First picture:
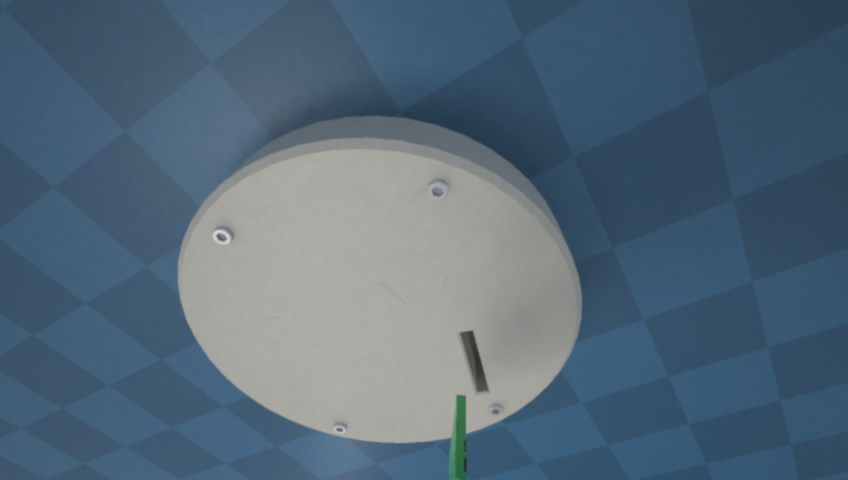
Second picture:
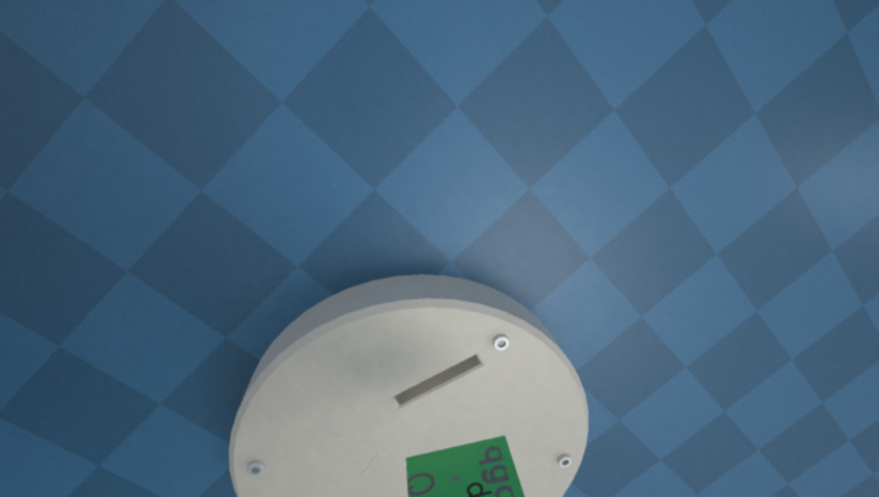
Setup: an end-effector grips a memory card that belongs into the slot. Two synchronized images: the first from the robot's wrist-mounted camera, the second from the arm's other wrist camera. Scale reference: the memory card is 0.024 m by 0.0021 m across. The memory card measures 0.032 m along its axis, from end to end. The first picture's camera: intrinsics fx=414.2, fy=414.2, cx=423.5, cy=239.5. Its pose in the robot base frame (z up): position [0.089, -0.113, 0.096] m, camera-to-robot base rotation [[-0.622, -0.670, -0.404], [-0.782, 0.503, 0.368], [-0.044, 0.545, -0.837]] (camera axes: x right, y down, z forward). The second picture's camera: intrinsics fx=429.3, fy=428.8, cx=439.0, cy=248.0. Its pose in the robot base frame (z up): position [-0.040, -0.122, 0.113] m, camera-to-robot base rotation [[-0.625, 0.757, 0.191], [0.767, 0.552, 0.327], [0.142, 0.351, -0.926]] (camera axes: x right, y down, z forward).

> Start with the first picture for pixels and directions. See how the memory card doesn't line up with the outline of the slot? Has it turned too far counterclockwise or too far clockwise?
clockwise

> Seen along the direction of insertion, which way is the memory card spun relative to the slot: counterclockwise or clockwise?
It's spun clockwise.

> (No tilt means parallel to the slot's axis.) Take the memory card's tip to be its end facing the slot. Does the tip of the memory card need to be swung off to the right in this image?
No.

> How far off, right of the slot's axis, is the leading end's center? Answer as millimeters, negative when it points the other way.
-5.6

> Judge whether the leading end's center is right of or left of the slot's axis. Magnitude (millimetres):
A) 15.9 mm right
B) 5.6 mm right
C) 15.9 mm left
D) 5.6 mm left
D

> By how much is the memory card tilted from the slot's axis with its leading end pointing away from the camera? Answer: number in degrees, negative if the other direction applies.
2

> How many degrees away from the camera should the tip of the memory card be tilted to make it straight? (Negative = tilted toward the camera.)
-2°
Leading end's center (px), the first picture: [457, 426]
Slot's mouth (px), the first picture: [475, 364]
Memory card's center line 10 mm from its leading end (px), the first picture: [456, 467]
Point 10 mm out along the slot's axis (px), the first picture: [477, 395]
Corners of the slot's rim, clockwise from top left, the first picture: [459, 333], [473, 331], [489, 392], [477, 393]
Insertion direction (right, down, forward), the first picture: [0.04, -0.55, 0.84]
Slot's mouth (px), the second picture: [437, 381]
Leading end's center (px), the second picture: [456, 448]
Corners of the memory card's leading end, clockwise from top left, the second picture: [405, 456], [504, 434], [505, 440], [407, 463]
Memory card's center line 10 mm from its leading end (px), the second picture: [463, 486]
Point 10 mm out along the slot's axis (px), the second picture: [443, 406]
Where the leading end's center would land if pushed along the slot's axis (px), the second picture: [444, 396]
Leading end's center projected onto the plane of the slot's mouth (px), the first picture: [455, 365]

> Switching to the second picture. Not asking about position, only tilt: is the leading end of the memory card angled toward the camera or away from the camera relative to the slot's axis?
Toward

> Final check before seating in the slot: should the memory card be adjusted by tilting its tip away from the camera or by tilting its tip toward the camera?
It should be adjusted by tilting its tip 2° away from the camera.
